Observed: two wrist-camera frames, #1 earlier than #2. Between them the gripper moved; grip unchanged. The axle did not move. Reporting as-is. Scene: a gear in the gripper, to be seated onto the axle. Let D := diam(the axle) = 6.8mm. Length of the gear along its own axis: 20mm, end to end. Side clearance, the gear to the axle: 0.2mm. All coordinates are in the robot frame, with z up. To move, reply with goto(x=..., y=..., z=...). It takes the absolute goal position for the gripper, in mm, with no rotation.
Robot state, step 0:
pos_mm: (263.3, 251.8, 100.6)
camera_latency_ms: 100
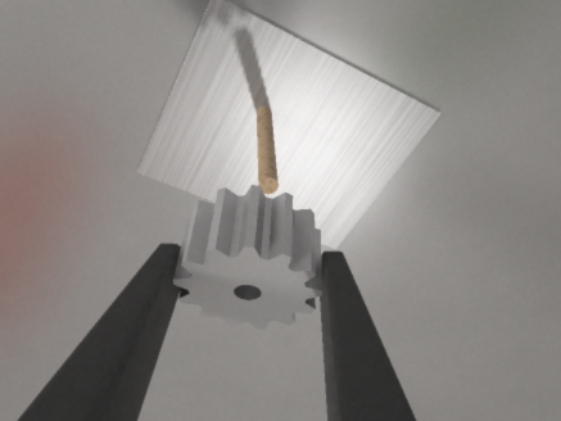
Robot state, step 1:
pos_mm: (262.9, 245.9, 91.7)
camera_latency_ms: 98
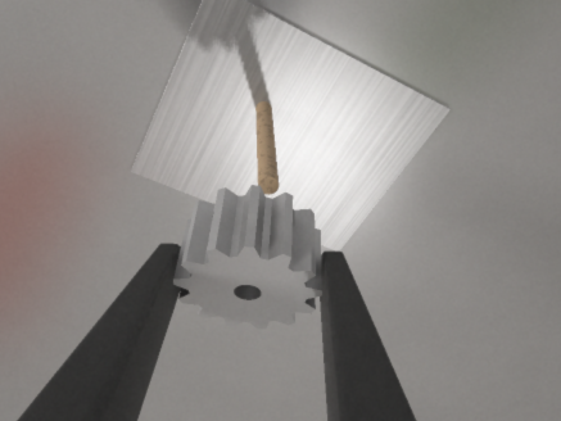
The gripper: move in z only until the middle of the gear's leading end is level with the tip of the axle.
goto(x=262.9, y=245.9, z=70.2)
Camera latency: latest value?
98 ms
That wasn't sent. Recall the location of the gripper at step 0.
(263.3, 251.8, 100.6)
